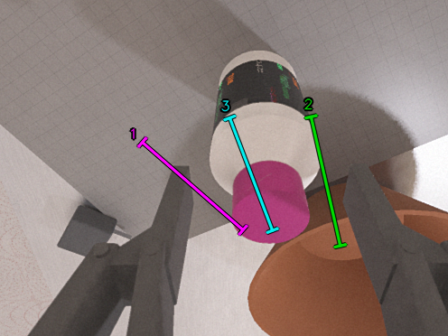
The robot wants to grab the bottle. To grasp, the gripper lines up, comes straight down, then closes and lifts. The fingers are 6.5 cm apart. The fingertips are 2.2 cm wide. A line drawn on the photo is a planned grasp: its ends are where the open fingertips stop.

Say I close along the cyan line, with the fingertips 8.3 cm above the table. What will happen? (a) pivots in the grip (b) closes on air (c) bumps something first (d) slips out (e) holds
e
